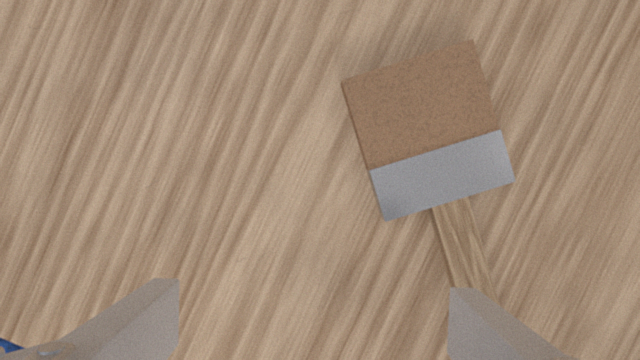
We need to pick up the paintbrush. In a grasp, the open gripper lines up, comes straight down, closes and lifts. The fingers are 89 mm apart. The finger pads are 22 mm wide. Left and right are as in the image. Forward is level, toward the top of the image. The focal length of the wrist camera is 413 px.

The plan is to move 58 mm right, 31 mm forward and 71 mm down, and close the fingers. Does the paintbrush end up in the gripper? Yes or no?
Yes

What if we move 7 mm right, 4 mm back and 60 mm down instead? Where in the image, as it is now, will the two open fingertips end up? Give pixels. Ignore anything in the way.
(236, 273) and (423, 279)

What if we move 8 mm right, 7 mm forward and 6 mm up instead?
(197, 297) and (480, 306)

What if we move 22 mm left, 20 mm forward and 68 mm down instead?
(180, 221) and (361, 227)

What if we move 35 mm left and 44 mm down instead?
(132, 275) and (337, 281)

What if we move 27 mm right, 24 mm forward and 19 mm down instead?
(268, 230) and (506, 238)

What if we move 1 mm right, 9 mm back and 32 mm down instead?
(208, 304) and (425, 310)

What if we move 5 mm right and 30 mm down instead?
(215, 285) and (436, 292)
